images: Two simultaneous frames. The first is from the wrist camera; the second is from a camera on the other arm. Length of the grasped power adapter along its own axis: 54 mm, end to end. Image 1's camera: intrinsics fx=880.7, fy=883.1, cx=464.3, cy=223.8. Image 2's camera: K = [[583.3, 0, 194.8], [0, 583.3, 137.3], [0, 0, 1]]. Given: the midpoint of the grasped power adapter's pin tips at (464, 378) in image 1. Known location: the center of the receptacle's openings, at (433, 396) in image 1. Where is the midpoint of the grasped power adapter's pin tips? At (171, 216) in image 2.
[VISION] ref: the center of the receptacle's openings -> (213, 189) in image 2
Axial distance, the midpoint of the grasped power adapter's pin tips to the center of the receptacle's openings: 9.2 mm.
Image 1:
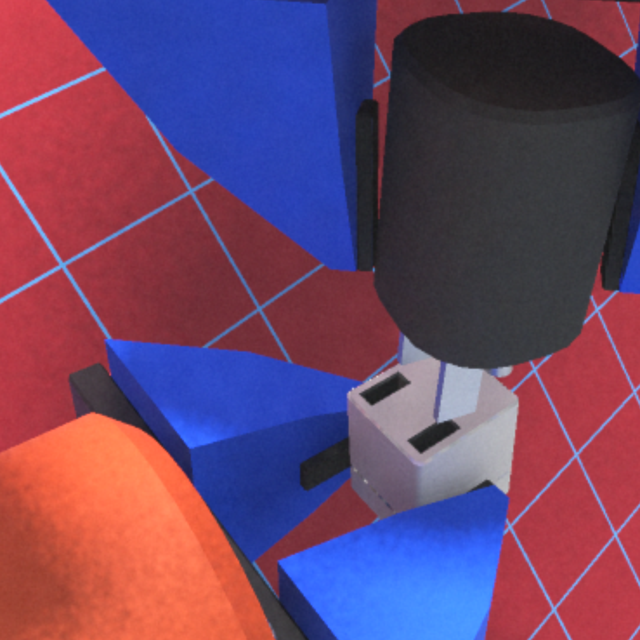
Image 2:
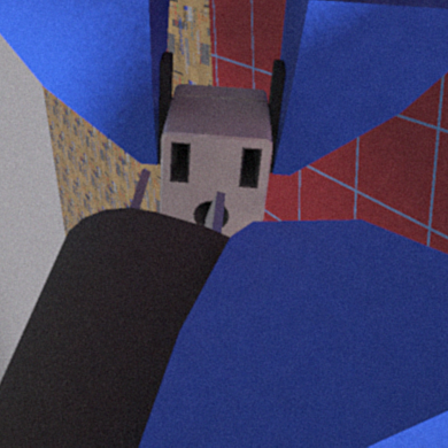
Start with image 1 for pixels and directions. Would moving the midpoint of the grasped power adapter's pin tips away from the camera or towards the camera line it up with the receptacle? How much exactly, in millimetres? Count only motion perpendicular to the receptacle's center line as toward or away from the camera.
5 mm away
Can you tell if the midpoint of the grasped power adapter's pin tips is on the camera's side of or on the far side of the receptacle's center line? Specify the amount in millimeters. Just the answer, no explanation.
5 mm to the camera's side
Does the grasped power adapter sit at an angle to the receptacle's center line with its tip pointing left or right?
Left
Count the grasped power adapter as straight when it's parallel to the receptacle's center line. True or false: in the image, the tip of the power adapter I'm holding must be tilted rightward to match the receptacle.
True
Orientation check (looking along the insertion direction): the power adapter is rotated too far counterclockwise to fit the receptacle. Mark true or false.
False
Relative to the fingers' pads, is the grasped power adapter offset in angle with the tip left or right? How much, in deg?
4° left
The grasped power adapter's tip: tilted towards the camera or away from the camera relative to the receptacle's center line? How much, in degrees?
1° towards
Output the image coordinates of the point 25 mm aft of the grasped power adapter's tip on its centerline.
(486, 247)
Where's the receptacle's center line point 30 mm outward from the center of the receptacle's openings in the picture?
(438, 250)
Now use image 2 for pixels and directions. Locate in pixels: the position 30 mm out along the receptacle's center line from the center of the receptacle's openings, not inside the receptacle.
(204, 304)
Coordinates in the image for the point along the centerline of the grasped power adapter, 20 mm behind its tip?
(151, 305)
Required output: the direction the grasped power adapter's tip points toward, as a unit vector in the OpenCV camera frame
[0.11, -0.52, 0.85]
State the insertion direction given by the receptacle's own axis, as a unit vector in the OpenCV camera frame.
[0.07, -0.46, 0.89]
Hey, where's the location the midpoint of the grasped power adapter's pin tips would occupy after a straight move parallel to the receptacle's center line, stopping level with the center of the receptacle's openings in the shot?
(176, 188)
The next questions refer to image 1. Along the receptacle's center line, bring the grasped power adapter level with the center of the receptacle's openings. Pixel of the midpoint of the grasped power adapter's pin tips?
(461, 419)
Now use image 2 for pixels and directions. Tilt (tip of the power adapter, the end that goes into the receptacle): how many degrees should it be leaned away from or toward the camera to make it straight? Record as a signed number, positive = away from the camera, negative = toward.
4°
